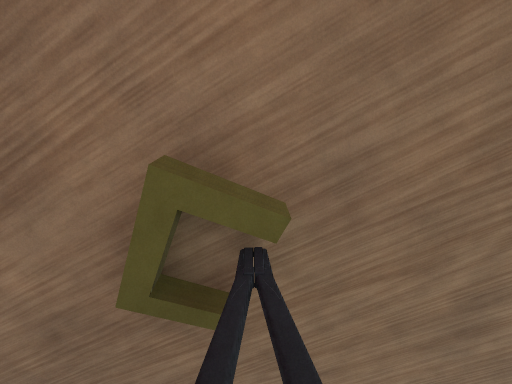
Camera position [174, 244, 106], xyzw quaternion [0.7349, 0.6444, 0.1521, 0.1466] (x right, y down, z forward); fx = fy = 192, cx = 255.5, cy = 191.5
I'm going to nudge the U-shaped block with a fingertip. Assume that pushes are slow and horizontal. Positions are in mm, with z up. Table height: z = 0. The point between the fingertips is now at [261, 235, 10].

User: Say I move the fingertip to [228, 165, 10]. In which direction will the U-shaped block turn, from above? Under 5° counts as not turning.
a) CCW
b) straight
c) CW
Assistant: a
